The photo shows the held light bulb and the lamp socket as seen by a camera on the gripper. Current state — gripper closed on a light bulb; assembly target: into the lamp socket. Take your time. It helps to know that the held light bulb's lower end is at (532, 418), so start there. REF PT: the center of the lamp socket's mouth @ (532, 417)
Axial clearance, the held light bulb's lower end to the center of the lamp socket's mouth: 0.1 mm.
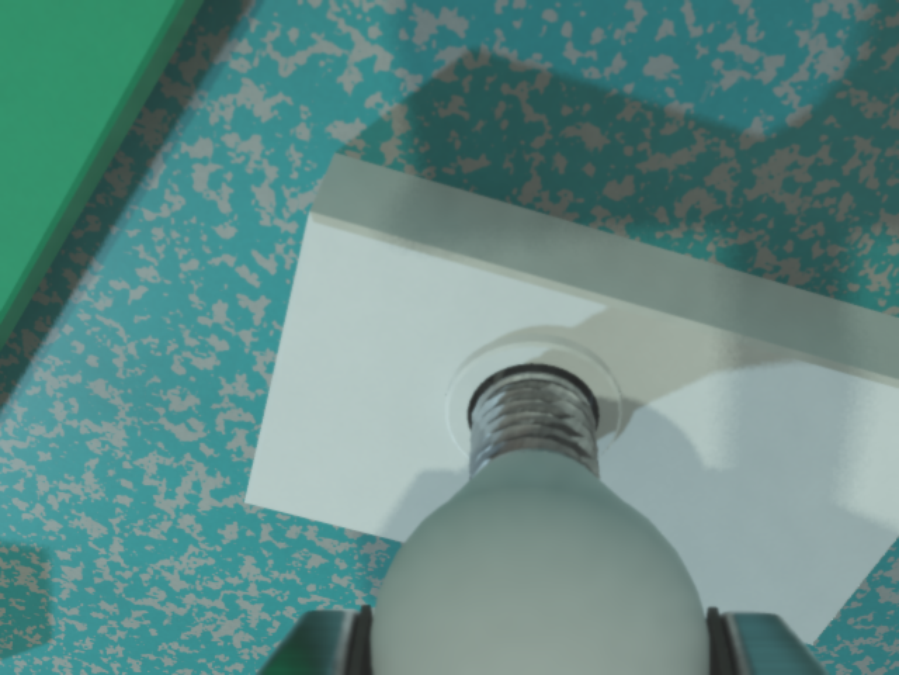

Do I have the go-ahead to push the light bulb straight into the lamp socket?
Yes. It's lined up and straight, so guide it straight in.
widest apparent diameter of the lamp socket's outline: 132 px
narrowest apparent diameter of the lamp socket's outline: 103 px
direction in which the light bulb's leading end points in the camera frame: [0.06, -0.55, 0.83]
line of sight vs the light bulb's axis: 38 deg
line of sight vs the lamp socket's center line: 38 deg
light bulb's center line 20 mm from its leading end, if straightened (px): (535, 548)
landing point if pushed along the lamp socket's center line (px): (532, 417)
